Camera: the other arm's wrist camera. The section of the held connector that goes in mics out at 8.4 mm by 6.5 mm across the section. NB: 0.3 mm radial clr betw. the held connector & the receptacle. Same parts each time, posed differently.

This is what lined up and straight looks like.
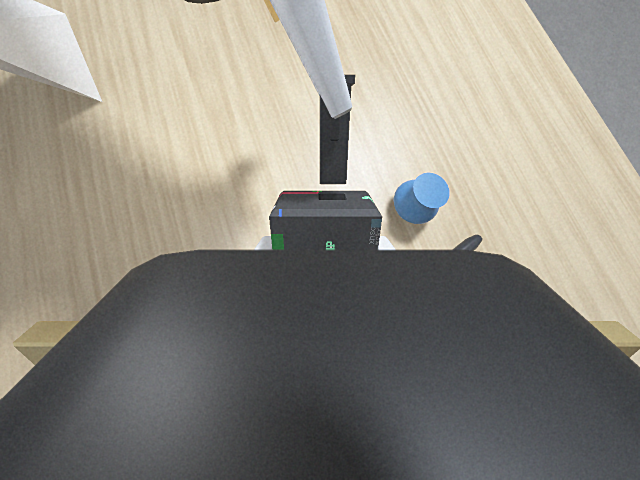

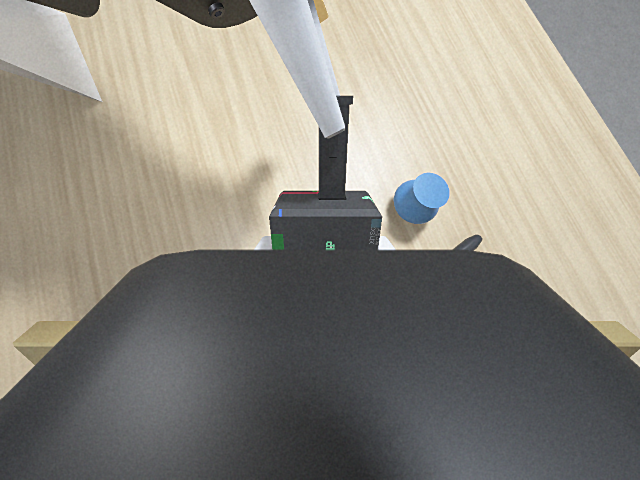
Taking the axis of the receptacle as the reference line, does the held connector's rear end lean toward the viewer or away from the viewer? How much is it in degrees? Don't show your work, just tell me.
0°
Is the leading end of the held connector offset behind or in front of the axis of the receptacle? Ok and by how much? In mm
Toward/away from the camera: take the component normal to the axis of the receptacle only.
0.1 mm in front
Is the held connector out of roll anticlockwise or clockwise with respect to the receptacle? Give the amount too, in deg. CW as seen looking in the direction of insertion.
0°
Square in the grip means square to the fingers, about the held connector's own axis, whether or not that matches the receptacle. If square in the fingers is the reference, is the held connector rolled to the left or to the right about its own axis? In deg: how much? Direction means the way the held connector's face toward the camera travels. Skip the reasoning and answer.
9° right
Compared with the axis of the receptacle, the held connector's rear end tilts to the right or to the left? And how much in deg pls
0°
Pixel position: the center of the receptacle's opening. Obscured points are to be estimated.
[332, 196]
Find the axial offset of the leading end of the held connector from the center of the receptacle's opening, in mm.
0.2

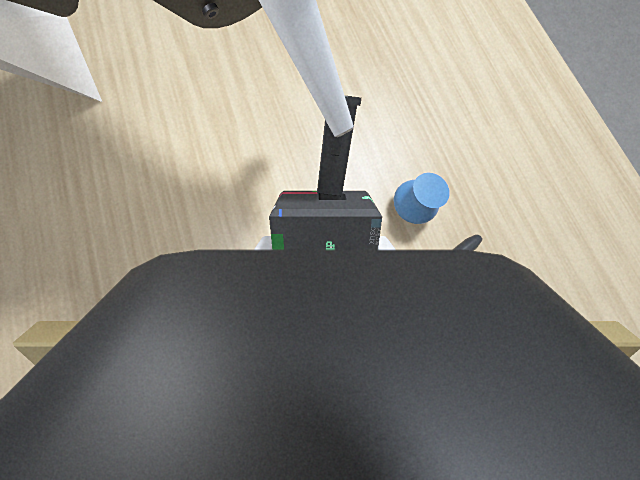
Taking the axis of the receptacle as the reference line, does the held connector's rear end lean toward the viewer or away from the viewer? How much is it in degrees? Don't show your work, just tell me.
2° toward
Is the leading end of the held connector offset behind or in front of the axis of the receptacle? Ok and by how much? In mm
2.9 mm behind
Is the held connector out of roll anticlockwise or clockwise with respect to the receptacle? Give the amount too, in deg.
2° clockwise
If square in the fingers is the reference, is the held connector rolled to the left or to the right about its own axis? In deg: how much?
2° right
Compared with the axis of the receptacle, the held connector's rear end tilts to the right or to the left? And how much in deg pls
7° right
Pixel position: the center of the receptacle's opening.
[332, 196]
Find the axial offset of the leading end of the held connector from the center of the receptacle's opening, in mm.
0.7

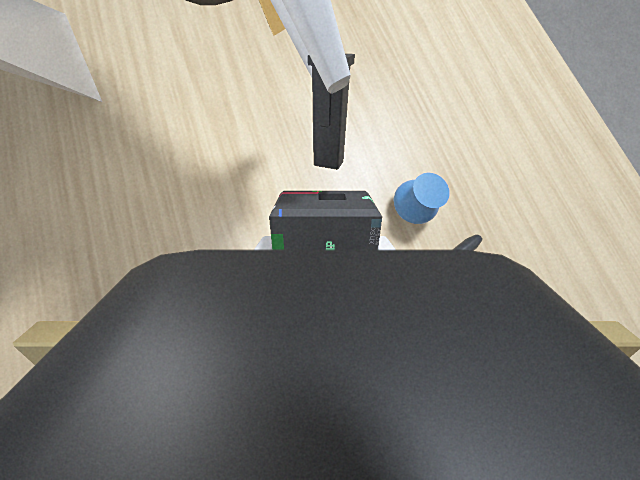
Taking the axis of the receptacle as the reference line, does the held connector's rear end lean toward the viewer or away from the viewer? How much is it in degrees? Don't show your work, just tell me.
16° toward
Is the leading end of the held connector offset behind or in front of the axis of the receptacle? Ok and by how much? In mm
3.6 mm behind
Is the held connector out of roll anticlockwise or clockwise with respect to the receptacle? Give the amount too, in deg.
20° clockwise
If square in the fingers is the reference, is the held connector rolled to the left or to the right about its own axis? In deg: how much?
20° left
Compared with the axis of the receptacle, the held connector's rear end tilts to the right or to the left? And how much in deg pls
1° right
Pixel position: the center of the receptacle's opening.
[332, 196]
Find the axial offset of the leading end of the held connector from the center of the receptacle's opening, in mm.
9.9

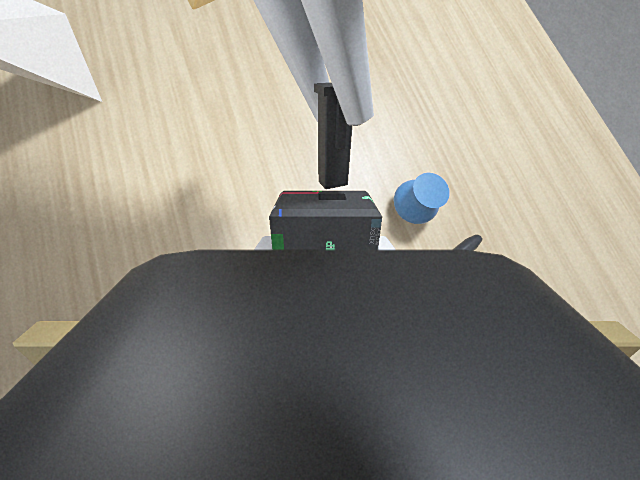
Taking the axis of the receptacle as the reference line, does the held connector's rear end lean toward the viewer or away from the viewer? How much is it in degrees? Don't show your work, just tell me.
12° toward
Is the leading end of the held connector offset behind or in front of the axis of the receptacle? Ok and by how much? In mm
3.5 mm behind
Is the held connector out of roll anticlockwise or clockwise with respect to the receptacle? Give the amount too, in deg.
22° anticlockwise
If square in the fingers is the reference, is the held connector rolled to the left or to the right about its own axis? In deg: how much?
9° left
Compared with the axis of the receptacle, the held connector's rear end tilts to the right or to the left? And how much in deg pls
1° right
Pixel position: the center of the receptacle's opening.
[332, 196]
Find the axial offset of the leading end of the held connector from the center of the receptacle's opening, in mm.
3.4

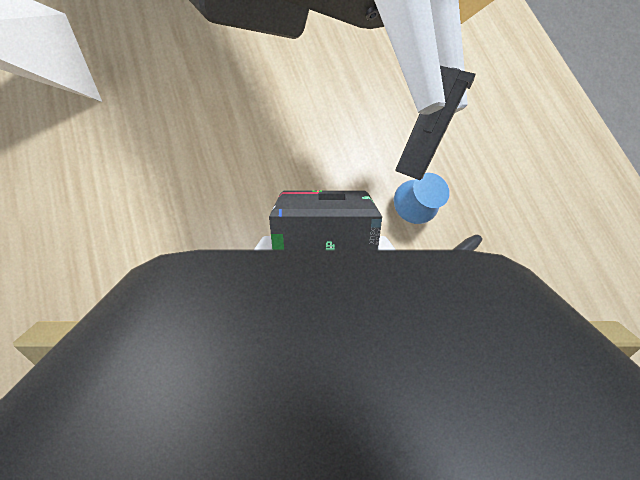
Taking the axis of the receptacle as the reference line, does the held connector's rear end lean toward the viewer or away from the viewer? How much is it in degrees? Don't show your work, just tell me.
4° away
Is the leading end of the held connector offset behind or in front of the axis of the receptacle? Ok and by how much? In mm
5.8 mm behind
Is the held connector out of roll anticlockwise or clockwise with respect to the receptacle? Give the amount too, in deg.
28° clockwise
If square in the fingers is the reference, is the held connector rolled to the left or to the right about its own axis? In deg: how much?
17° right
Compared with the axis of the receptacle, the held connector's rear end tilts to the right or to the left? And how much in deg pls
16° right
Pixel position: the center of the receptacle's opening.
[332, 196]
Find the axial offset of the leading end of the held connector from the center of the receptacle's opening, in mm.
6.8

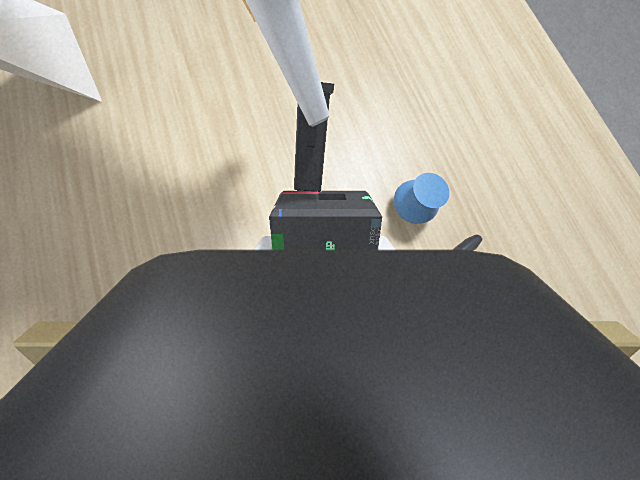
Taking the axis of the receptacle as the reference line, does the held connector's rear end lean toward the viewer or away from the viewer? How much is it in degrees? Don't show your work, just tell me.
2° away
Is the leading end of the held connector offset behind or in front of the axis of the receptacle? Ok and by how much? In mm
1.8 mm in front
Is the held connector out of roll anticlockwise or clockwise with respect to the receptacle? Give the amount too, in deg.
3° anticlockwise
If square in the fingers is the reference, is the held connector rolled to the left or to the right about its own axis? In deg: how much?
0°
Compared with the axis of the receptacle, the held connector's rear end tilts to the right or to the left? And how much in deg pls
5° right
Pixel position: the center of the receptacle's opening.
[332, 196]
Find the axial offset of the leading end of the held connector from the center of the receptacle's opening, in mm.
3.3

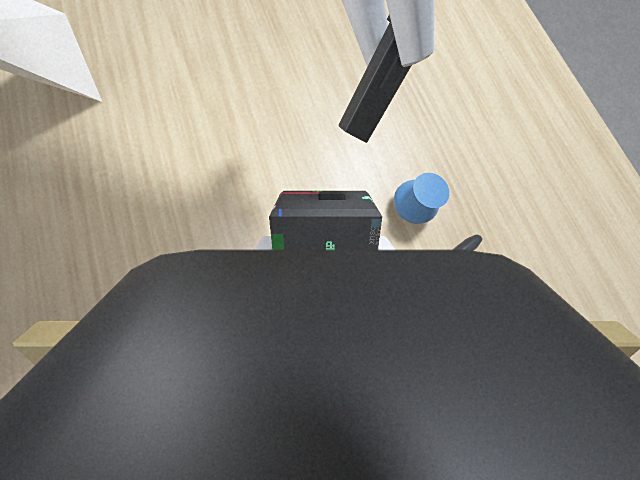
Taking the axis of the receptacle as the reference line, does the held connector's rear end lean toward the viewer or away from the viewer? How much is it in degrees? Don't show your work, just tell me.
1° toward
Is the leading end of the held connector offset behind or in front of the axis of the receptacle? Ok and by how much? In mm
1.1 mm behind
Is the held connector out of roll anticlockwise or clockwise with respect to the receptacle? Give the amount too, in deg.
18° anticlockwise
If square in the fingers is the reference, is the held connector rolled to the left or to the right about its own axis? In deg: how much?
2° right
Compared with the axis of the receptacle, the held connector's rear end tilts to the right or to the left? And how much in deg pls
27° right
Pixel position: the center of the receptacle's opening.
[332, 196]
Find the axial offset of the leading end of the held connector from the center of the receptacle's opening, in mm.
18.8
